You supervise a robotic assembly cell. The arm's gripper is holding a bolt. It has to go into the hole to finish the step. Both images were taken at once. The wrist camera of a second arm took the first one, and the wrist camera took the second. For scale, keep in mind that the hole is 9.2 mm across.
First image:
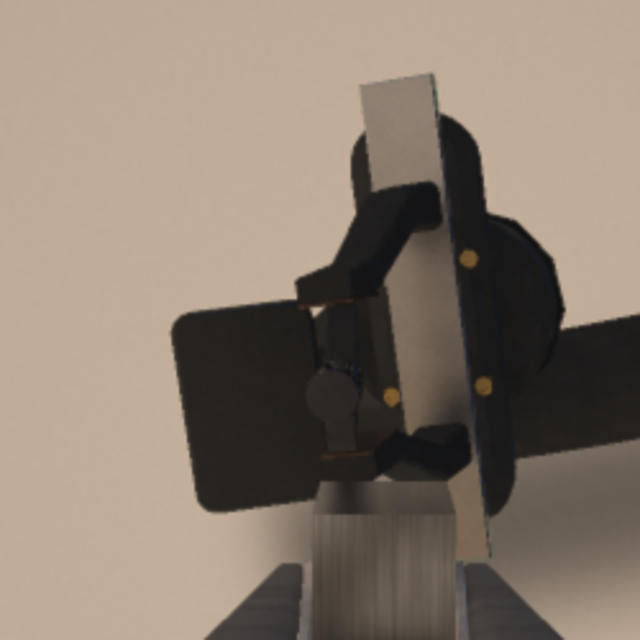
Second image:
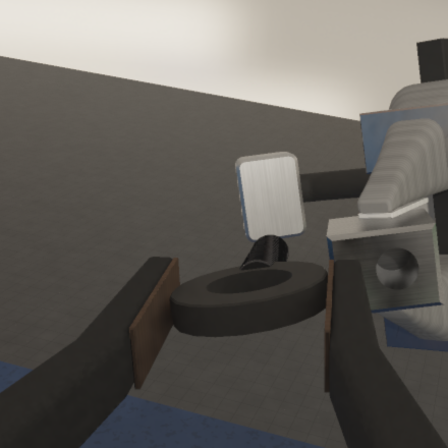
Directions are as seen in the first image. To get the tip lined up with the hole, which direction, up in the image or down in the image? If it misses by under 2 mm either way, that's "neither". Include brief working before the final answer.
Tip at (333, 396), hole at (381, 574)
Gap along the axis ≈ 0.2 mm
Pushed straight in, it lands at (333, 396)
Its miss has a component of 178.2 px up in the image
Scale that way ≈ 6.74 px/mm
Offset = 178.2 / 6.74 = 26.4 mm
=> Down

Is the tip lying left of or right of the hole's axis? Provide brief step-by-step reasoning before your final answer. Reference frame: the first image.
Tip at (333, 396), hole at (381, 574)
Gap along the axis ≈ 0.2 mm
Pushed straight in, it lands at (333, 396)
Its miss has a component of 48.0 px left
Scale that way ≈ 6.87 px/mm
Offset = 48.0 / 6.87 = 7.0 mm
=> Left
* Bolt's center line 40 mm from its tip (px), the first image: (343, 374)
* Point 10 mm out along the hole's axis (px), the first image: (381, 557)
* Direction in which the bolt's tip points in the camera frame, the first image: [0.00, 0.18, -0.98]
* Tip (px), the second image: (270, 252)
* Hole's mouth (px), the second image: (397, 268)
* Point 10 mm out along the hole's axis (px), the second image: (401, 280)
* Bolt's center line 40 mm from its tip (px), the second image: (246, 306)
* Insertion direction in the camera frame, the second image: [0.00, -0.12, 0.99]
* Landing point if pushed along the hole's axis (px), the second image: (270, 251)
